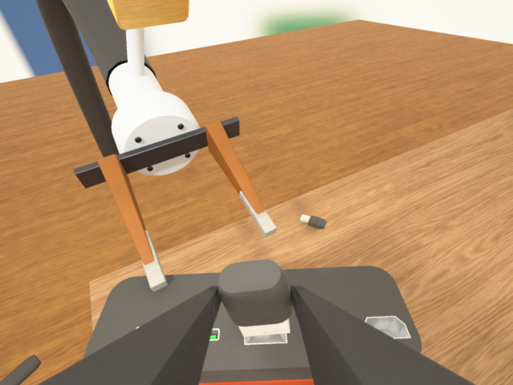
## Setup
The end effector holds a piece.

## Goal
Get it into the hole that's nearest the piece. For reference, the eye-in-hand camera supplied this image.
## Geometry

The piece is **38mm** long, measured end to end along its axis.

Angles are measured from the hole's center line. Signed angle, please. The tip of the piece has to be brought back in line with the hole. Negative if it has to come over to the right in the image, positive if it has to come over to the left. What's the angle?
8°

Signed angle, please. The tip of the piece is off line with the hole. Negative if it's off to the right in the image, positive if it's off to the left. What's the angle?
-8°

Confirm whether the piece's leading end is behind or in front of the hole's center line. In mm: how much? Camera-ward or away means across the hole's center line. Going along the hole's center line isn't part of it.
7 mm in front

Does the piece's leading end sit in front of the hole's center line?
Yes
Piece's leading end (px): (266, 323)
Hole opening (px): (265, 332)
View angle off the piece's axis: 27 degrees
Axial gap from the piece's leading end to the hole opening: 24 mm
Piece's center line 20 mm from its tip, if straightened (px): (264, 300)
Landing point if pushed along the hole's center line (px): (268, 346)
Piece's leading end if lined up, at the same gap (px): (263, 309)
